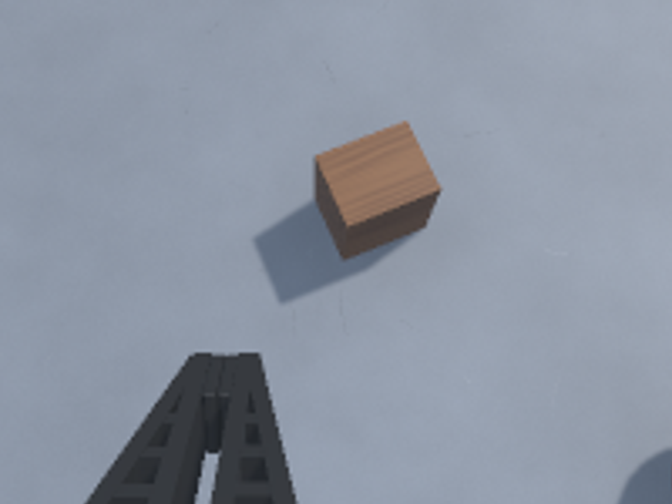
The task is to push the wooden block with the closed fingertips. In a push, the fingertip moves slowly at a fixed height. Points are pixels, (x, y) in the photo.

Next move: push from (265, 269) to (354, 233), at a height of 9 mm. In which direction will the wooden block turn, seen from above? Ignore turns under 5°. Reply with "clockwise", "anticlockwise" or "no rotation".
anticlockwise
